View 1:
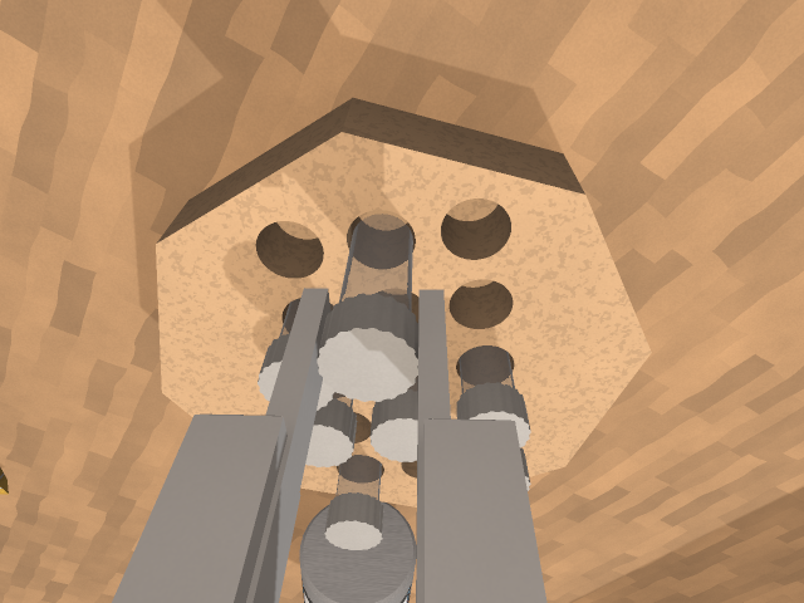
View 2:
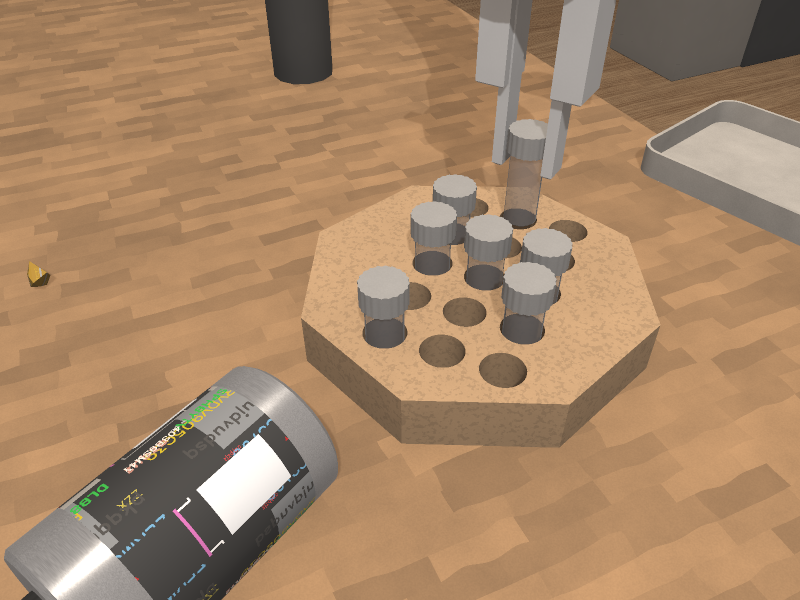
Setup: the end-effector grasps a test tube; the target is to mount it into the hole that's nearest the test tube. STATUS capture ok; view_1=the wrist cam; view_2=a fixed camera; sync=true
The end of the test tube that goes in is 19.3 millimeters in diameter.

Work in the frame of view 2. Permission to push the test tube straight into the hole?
Yes. It's lined up and straight, so guide it straight in.
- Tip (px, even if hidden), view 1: (382, 239)
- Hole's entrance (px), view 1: (381, 240)
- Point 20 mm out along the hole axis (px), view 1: (377, 276)
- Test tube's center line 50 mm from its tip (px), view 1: (370, 345)
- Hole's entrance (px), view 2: (518, 218)
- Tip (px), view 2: (519, 218)
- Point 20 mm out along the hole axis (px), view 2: (521, 189)
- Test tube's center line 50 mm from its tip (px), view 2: (529, 141)
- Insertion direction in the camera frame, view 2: [0.01, 0.75, 0.66]
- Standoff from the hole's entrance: 0.2 mm
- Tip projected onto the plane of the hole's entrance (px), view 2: (519, 218)
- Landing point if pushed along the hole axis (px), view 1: (382, 238)
